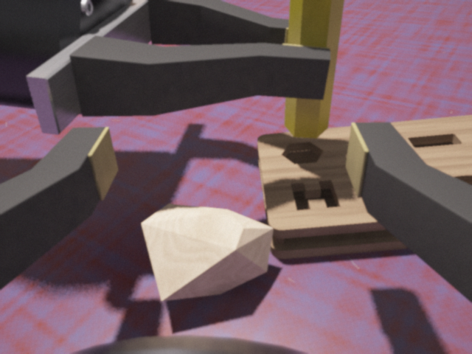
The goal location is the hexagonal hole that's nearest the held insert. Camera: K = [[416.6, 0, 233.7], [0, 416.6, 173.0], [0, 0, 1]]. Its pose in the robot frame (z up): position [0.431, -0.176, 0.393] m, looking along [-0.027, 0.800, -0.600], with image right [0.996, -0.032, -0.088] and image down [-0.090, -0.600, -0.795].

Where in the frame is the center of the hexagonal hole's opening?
x=302, y=152
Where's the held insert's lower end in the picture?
x=305, y=126
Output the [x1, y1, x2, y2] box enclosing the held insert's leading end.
[285, 116, 326, 138]
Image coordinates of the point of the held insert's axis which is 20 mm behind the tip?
x=309, y=82
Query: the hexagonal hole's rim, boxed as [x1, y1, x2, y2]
[282, 142, 322, 164]
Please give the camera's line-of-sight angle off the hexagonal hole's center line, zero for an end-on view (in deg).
56
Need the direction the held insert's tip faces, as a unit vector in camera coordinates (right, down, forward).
[0.04, 0.76, 0.65]
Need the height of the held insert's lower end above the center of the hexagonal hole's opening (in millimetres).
13.9
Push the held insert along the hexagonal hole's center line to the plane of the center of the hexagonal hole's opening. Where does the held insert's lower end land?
x=305, y=155
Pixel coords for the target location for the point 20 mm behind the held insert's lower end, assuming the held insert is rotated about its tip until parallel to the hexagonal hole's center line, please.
x=306, y=80
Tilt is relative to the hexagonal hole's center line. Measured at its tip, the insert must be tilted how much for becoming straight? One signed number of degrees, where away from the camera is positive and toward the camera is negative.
-3°
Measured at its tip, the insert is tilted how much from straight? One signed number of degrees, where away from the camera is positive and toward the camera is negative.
+3°
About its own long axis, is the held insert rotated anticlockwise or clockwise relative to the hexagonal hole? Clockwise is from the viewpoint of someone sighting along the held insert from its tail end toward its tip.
clockwise
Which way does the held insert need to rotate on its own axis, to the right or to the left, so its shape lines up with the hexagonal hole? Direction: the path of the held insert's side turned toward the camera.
right
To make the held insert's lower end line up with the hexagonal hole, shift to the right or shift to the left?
left
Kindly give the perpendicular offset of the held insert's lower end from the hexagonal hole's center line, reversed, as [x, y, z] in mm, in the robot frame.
[-0.9, 2.1, 0.0]
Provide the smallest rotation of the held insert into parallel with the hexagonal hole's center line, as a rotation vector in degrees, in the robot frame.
[-4, -3, 0]
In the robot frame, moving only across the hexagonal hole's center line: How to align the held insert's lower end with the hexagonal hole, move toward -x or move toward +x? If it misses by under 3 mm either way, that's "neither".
neither
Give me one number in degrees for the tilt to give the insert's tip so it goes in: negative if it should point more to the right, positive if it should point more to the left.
-3°
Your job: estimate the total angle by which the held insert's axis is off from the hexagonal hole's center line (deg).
4
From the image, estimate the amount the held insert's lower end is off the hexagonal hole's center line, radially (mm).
2.3
